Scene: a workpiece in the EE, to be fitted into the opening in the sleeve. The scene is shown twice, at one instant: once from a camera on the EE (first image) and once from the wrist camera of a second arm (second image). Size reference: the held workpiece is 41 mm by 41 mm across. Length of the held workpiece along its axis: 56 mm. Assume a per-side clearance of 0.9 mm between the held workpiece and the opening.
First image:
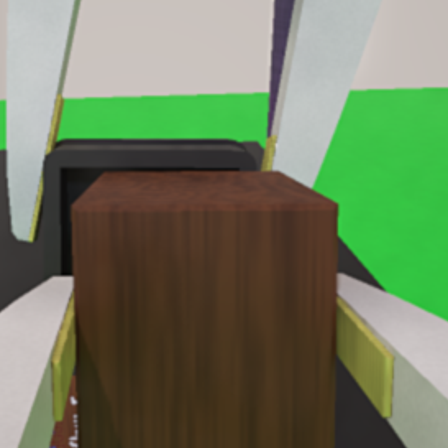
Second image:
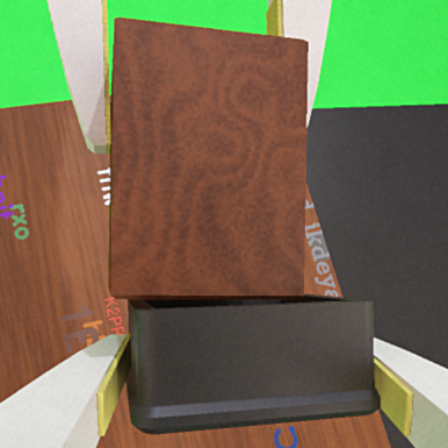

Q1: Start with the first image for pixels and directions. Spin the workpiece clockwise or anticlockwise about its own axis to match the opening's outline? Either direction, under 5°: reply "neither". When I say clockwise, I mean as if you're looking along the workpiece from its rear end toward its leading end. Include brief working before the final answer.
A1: Across its leading end, its midline runs from (109, 257) to (273, 256)
Matched to the opening, that would run from (109, 255) to (273, 257)
So it's rolled about 1° anticlockwise
=> neither
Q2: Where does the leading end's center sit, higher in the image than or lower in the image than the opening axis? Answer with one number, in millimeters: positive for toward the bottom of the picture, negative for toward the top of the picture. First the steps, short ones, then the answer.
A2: Leading end at (191, 256), opening at (148, 255)
Gap along the axis ≈ 1.6 mm
Pushed straight in, it lands at (190, 255)
Its miss has a component of 0.5 px toward the top of the picture
Scale that way ≈ 4.06 px/mm
Offset = 0.5 / 4.06 = 0.1 mm
=> -0.1
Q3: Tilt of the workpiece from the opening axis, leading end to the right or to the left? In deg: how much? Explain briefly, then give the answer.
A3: Leading end at (191, 256)
50 mm back along its center line: (202, 323)
If it were straight, that would be at (215, 327)
The difference has a component of 12.9 px to the left
At about 6.06 px/mm, that's 12.9 / 6.06 = 2.1 mm
Its rear end leans asin(2.1 / 50) = 2° that way, so its leading end points to the right
=> Right, 2°
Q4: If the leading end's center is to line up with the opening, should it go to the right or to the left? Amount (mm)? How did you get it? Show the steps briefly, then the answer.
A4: Leading end at (191, 256), opening at (148, 255)
Gap along the axis ≈ 1.6 mm
Pushed straight in, it lands at (190, 255)
Its miss has a component of 41.7 px to the right
Scale that way ≈ 4.13 px/mm
Offset = 41.7 / 4.13 = 10.1 mm
=> Left, 10.1 mm
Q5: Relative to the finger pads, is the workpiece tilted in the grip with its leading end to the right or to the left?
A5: Right
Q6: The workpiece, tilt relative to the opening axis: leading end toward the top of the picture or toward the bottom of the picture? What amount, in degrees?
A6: Down, 1°
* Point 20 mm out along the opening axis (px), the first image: (150, 277)
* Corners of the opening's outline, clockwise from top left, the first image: (59, 167), (239, 167), (235, 341), (61, 340)
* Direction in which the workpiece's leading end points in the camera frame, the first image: [0.05, -0.10, 0.99]
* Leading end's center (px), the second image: (192, 294)
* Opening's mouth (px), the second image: (231, 299)
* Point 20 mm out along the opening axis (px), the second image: (229, 220)
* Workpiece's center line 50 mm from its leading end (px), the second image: (195, 92)
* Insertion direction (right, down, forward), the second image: [0.03, 1.00, 0.01]
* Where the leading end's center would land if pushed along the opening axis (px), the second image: (192, 301)
